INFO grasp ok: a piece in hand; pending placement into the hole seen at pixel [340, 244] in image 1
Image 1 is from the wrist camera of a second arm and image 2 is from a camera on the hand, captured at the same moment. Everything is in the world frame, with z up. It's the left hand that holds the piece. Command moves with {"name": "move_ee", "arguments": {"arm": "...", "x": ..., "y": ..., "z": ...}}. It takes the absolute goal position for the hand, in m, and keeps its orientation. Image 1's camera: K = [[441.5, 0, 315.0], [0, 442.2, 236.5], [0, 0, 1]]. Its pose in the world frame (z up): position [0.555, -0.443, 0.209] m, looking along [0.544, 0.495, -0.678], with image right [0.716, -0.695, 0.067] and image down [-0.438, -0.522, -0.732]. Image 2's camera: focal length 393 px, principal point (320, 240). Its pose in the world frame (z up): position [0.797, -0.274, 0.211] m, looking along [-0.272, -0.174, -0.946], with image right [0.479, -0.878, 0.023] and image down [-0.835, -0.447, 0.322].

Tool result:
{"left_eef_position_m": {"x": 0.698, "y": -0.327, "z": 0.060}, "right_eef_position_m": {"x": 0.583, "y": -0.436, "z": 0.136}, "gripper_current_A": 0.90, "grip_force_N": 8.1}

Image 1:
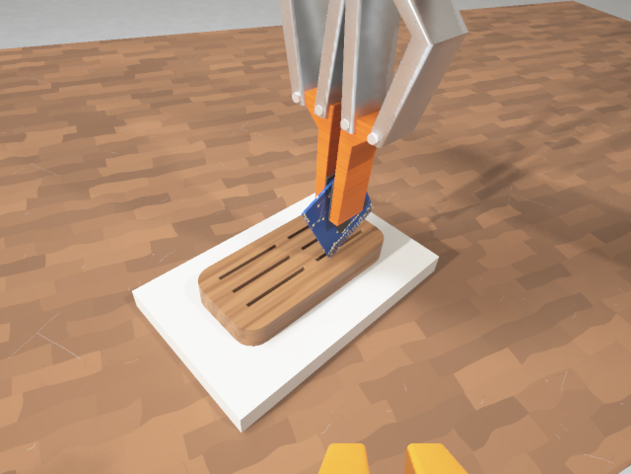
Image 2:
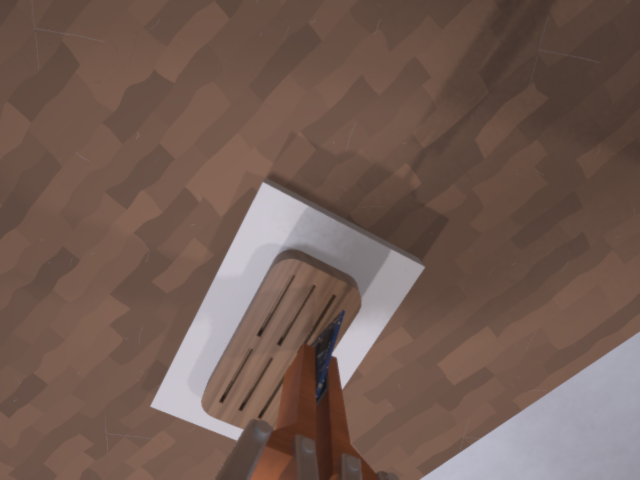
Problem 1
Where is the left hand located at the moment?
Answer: {"x": 0.698, "y": -0.327, "z": 0.060}
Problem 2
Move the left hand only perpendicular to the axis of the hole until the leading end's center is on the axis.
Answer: {"name": "move_ee", "arguments": {"arm": "left", "x": 0.693, "y": -0.324, "z": 0.060}}
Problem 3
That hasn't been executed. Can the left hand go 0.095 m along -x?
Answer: {"name": "move_ee", "arguments": {"arm": "left", "x": 0.603, "y": -0.327, "z": 0.060}}
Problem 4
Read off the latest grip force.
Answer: 8.1 N
